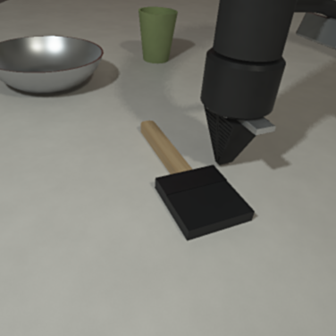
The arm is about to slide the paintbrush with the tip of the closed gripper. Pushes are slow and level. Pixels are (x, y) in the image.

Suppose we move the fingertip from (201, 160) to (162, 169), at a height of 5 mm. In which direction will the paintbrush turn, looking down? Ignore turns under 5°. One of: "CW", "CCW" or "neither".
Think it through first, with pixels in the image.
In the image, it goes mostly left.
The center of mass is at (186, 178).
The push's line passes above the center of mass.
Pushing left, above the center of mass, turns it counterclockwise.
Answer: CCW
